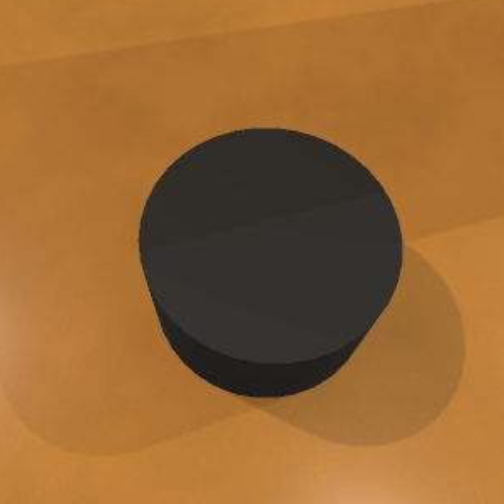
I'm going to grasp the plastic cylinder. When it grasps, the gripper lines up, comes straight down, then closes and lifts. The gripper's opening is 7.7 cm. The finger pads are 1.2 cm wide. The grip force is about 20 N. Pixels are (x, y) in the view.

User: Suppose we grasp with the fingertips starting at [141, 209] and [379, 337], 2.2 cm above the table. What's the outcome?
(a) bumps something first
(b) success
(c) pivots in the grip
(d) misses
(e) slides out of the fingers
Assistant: b
